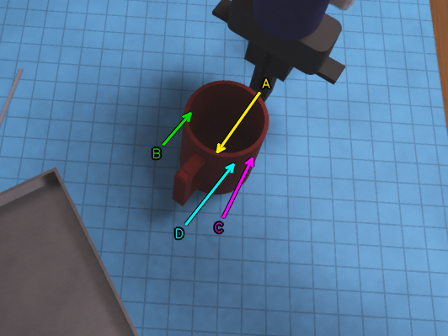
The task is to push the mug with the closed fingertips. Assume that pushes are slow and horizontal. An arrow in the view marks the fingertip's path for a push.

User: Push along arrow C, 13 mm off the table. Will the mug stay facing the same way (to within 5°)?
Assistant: No
